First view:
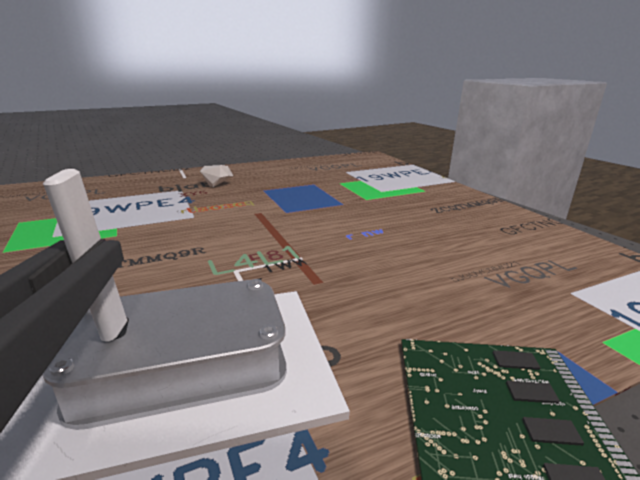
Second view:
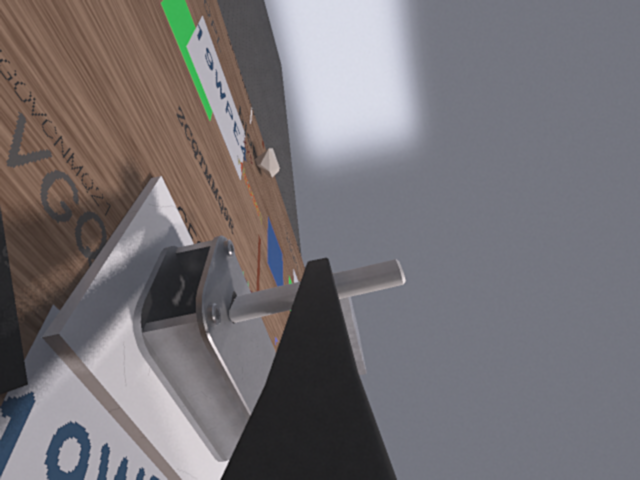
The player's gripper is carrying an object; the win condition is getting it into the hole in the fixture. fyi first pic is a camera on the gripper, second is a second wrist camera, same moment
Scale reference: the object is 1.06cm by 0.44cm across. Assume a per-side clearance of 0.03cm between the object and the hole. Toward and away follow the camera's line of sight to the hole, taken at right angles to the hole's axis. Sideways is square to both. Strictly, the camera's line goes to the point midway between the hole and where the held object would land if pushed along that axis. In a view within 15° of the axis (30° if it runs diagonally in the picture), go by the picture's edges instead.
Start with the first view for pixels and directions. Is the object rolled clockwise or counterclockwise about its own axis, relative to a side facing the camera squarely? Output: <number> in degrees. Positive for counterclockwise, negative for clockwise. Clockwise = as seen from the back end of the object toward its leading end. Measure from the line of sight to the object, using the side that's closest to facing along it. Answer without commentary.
-33
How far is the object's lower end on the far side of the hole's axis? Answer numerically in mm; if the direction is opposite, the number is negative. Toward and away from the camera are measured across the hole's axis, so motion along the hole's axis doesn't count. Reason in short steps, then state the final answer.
The first view: leading end at (114, 330), hole at (118, 327)
The second view: leading end at (233, 309), hole at (234, 306)
Let g be the gap along the axis, d the offset away from the first view's camera, and s the offset to the right in the first view
s ≈ -1.1 mm
In the first view it looks -0.6 mm out along the axis: 0.84 g + 0.55 d = -0.6
In the second view it looks 0.7 mm across the axis (down is positive): -0.82 d + 0.57 s = 0.7
Solving: g = 0.3 mm, d = -1.6 mm
Final answer: -1.6
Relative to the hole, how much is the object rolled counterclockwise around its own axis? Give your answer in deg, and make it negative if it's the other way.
-16
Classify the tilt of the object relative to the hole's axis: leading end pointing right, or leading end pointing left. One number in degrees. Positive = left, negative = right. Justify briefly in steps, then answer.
Leading end at (114, 330)
30 mm back along its center line: (83, 238)
If it were straight, that would be at (90, 236)
The difference has a component of 7.5 px left
At about 4.49 px/mm, that's 7.5 / 4.49 = 1.7 mm
Its back end leans asin(1.7 / 30) = 3° that way, so its leading end points right
Final answer: -3
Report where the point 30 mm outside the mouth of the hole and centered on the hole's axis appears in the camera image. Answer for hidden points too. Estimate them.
(94, 234)
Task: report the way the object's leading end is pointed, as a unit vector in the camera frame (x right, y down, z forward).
[0.03, 0.88, 0.47]
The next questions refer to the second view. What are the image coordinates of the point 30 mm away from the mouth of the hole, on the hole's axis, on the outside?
(339, 285)
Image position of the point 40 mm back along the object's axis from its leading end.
(376, 276)
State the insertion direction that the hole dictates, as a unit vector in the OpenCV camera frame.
[-0.98, 0.20, 0.06]
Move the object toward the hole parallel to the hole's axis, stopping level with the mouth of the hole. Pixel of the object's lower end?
(232, 309)
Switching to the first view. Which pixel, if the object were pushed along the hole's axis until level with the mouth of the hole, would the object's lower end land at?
(115, 331)
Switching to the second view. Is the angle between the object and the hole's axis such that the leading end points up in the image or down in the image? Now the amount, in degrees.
Down, 1°
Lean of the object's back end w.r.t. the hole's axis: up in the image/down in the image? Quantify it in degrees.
Up, 1°
